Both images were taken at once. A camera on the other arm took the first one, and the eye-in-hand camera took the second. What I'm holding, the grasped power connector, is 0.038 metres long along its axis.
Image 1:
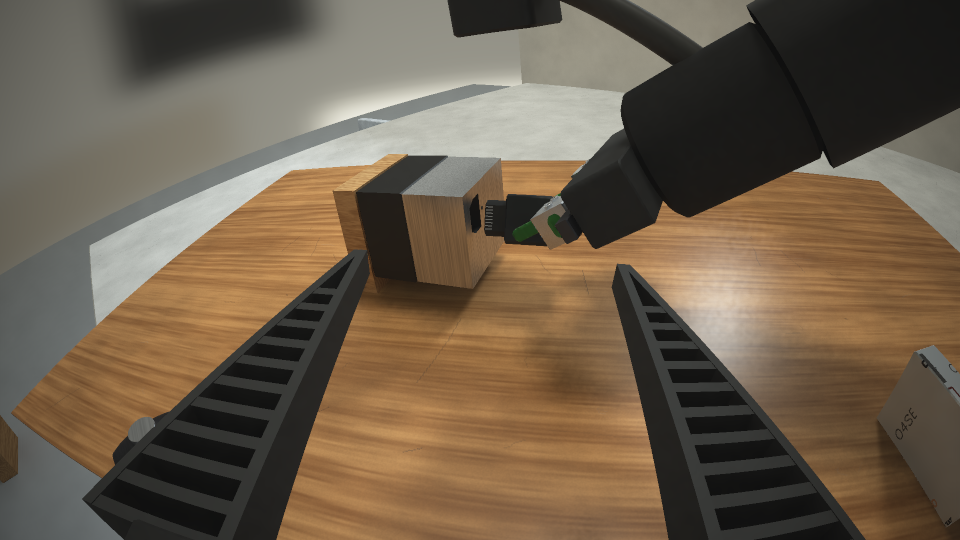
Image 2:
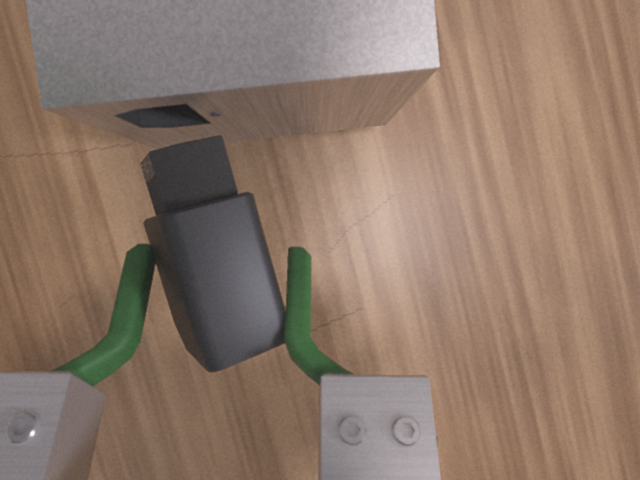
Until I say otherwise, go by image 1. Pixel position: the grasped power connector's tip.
(486,217)
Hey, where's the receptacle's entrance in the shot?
(475,215)
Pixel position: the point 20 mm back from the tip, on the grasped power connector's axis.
(525,219)
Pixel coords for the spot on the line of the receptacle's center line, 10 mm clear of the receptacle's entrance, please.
(493,216)
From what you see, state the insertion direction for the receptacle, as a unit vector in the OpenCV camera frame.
[-0.93, -0.11, 0.34]
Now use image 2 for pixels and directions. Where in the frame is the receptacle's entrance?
(164,118)
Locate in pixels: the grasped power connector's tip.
(177,150)
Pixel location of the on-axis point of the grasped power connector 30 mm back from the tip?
(222,303)
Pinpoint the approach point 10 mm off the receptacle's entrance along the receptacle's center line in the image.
(171,173)
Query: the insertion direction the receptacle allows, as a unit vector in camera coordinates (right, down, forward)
[-0.11, -0.99, -0.08]
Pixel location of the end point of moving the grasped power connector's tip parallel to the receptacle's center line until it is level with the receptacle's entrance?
(173,119)
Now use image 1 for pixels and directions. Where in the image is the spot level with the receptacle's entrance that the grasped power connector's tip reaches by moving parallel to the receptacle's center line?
(476,217)
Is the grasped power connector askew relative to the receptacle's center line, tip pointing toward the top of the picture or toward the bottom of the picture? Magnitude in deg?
down, 1.4°
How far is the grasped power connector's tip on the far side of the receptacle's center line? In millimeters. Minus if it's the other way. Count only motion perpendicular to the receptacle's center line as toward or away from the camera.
2
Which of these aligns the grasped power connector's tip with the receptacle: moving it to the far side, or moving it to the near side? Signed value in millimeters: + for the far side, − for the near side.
-2
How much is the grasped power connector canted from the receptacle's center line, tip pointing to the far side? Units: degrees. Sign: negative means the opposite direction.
-8.9
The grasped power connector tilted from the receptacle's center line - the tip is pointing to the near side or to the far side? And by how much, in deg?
near side, 8.9°
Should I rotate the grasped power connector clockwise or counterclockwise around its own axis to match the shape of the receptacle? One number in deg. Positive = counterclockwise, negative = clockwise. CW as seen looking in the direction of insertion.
26.5
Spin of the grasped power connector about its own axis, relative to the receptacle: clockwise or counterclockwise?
clockwise
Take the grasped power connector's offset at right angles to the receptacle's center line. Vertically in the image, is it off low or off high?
Low
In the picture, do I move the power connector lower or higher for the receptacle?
Move it higher in the picture.
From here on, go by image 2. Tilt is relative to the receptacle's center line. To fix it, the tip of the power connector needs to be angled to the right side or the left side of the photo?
It needs to be angled to the right side.
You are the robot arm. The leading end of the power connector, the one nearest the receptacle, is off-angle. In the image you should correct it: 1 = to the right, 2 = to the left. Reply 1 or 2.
1
